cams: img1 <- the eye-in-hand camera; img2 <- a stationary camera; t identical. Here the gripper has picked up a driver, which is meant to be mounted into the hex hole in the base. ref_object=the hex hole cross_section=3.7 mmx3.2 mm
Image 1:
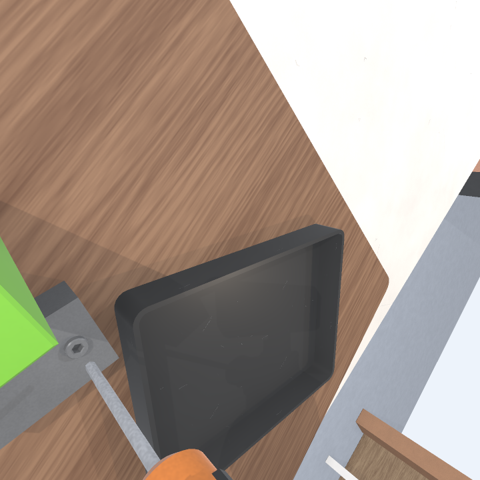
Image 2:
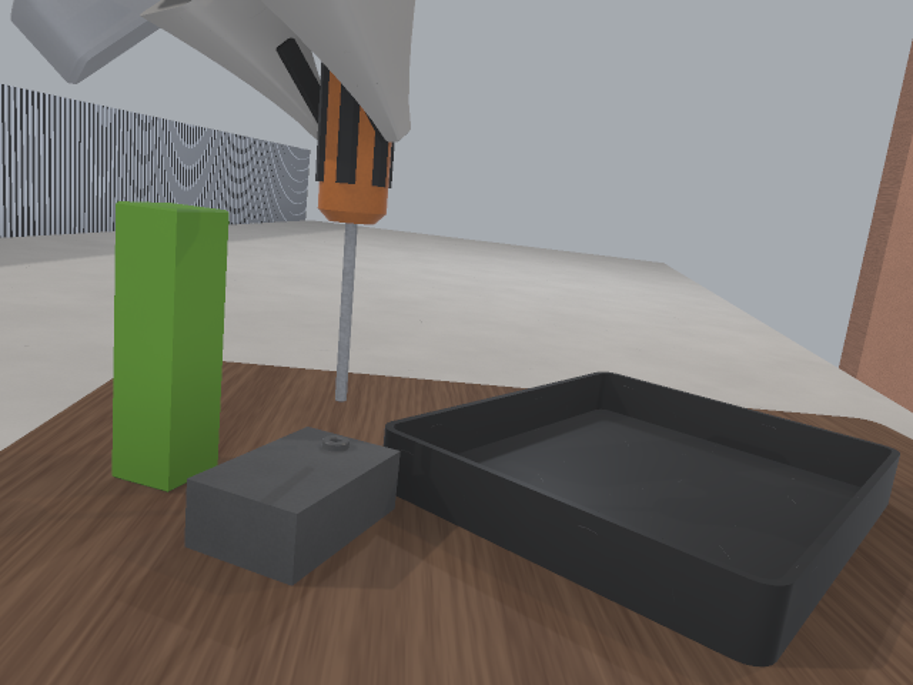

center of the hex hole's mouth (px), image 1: [77, 349]
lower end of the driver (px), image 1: [90, 365]
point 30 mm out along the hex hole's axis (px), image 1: [109, 399]
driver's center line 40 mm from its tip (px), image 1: [143, 449]
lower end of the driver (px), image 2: [340, 400]
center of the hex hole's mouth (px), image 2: [336, 439]
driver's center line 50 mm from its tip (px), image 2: [351, 221]
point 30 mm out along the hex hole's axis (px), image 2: [344, 336]
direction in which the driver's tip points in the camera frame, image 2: [-0.09, 0.98, 0.19]
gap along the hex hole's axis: 11.6 mm
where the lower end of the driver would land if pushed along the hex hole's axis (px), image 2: [337, 439]
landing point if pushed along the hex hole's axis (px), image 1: [79, 348]

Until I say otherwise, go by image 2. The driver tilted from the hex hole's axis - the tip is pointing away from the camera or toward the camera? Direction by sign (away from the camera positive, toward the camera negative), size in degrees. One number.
-0.9

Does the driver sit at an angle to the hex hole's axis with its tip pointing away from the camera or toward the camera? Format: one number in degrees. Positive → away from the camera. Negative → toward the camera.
-0.9

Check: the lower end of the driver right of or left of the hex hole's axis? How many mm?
right, 0.4 mm

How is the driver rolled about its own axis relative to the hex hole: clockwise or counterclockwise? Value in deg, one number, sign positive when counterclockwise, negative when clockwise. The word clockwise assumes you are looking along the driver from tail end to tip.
-20.6

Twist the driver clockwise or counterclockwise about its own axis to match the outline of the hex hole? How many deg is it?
counterclockwise, 20.6°

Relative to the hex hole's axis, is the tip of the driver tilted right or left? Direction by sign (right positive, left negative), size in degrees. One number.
+1.1

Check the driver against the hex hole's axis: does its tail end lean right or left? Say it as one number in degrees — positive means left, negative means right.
+1.1

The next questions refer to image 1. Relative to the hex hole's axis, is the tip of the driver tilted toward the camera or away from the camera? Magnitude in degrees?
away, 1.4°
